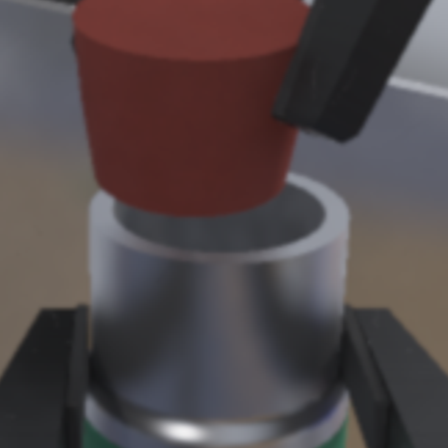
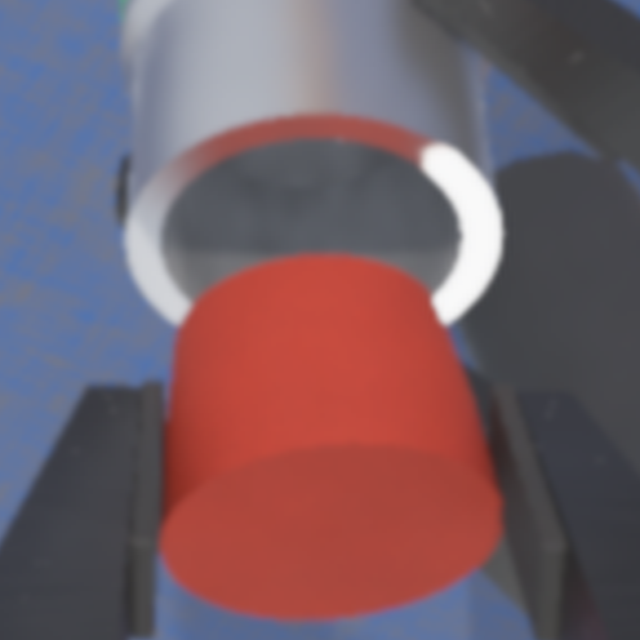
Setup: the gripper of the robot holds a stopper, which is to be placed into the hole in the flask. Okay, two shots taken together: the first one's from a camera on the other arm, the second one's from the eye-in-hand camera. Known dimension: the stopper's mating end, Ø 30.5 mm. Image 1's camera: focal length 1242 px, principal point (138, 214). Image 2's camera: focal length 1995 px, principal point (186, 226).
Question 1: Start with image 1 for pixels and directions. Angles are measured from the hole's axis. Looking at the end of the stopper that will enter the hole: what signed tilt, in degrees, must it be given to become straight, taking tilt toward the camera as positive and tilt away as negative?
5°
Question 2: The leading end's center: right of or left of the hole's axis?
left
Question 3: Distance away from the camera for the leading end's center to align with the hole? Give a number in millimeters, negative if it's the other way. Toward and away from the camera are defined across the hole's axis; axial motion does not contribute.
4.1
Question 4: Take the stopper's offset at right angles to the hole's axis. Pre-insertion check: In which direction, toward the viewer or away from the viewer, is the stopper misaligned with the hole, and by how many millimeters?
Toward the viewer, 4.1 mm
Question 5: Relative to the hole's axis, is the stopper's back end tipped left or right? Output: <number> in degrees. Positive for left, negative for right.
-1
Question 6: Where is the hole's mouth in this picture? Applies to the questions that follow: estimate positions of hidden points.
(218, 208)
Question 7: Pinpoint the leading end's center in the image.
(189, 171)
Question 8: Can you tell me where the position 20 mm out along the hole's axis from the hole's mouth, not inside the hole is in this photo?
(222, 76)
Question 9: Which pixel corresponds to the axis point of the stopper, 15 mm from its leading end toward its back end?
(193, 71)
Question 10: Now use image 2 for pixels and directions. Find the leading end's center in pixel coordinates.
(308, 338)
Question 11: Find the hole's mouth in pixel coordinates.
(312, 245)
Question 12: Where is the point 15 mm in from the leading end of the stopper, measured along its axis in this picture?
(323, 464)
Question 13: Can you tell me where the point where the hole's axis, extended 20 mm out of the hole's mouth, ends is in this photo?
(317, 403)
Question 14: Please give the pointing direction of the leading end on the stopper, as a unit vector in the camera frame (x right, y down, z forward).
[-0.06, -0.77, 0.63]
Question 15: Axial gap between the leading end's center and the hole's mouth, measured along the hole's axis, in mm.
7.3 mm
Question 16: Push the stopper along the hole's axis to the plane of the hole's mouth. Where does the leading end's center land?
(306, 283)
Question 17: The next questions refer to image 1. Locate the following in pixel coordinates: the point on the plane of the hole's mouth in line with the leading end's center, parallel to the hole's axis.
(189, 218)
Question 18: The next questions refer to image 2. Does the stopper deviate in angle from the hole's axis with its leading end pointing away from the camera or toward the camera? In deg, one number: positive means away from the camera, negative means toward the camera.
-4
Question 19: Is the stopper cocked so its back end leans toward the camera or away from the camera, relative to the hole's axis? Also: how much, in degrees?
4° away
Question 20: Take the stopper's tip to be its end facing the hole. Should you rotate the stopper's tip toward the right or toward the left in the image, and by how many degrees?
Toward the right, 4°
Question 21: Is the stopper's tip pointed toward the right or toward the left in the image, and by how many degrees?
Toward the left, 4°
